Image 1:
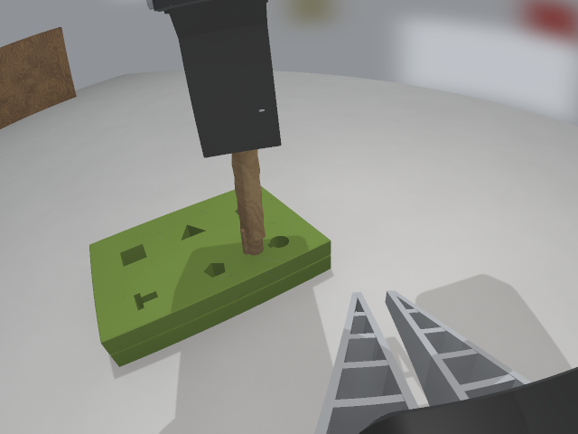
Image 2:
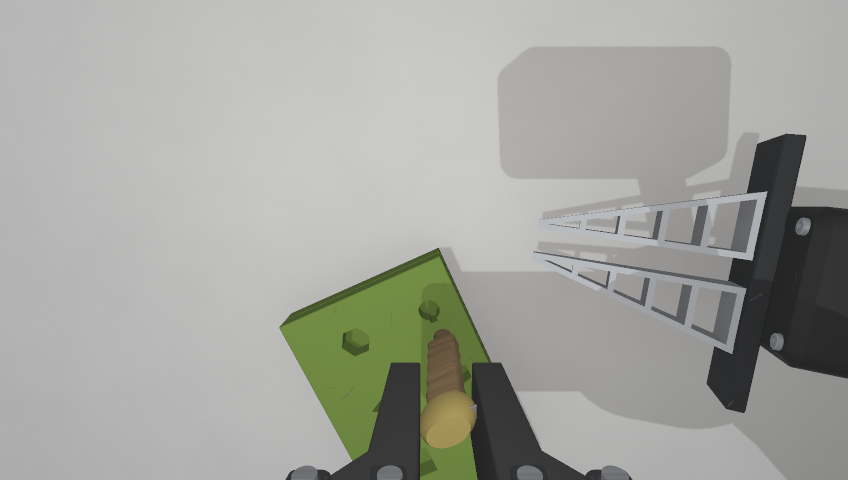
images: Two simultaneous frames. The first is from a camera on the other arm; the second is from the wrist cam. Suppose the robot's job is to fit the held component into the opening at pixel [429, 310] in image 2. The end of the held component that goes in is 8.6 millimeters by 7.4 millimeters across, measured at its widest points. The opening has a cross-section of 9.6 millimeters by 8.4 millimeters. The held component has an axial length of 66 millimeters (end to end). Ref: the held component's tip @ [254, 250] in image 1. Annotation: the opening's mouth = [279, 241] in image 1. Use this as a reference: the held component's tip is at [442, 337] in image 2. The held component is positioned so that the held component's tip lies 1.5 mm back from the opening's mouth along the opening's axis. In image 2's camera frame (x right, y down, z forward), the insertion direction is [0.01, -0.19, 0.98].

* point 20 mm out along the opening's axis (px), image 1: [274, 202]
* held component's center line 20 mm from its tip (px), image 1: [250, 208]
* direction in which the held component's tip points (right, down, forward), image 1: [0.03, 0.85, 0.53]
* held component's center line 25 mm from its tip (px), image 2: [444, 364]
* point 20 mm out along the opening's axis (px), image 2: [429, 330]
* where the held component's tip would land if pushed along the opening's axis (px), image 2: [442, 335]
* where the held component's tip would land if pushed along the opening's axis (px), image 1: [255, 252]
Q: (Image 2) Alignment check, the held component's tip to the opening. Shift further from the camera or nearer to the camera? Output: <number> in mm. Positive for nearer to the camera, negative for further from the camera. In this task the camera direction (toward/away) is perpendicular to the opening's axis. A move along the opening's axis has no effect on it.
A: 11.1
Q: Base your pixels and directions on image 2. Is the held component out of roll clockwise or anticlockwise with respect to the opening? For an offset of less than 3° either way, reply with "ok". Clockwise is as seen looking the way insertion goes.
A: ok
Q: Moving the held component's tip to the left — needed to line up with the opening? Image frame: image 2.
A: yes
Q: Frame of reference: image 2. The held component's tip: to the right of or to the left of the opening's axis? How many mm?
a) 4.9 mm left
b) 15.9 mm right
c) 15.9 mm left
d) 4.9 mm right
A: d
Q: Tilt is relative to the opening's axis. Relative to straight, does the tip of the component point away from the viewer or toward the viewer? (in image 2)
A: away
